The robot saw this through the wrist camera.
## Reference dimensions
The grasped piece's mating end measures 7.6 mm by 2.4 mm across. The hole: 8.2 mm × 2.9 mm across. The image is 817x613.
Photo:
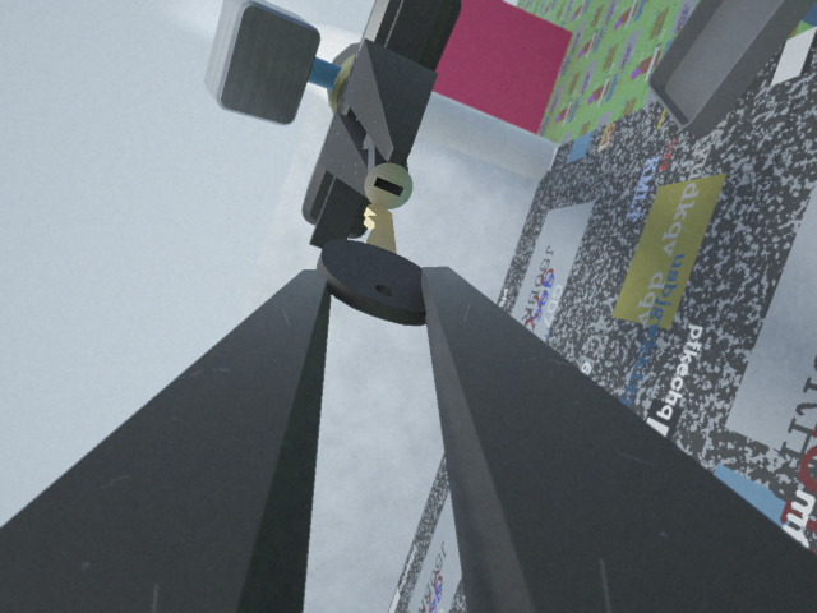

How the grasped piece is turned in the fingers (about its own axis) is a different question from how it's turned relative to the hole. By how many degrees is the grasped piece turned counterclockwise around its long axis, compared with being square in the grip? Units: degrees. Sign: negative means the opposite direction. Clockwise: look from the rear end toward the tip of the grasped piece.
-23

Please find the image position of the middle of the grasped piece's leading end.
(377, 208)

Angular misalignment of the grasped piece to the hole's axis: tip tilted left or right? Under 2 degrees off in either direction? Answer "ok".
ok

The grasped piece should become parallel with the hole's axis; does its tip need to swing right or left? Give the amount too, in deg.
1 degree right

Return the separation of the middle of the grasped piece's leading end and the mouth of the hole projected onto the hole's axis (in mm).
0

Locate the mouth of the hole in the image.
(388, 186)

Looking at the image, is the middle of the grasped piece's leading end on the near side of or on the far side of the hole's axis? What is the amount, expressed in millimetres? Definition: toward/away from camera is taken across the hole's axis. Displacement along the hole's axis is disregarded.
6 mm to the far side

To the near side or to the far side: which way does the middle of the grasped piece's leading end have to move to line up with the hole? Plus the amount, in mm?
6 mm to the near side

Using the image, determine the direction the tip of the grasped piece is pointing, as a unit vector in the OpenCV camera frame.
[-0.06, -0.48, 0.88]

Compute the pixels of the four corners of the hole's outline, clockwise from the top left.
(377, 176), (404, 187), (399, 196), (373, 185)

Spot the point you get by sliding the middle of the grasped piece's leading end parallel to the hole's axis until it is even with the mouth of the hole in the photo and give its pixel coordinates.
(377, 208)

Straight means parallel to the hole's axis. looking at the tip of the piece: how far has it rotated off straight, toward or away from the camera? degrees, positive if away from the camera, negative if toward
+6°

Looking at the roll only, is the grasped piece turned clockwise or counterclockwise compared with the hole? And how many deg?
1 degree counterclockwise

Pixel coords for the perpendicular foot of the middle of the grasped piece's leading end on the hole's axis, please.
(388, 187)

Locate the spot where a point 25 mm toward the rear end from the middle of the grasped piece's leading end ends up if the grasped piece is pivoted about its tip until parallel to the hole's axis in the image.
(377, 250)
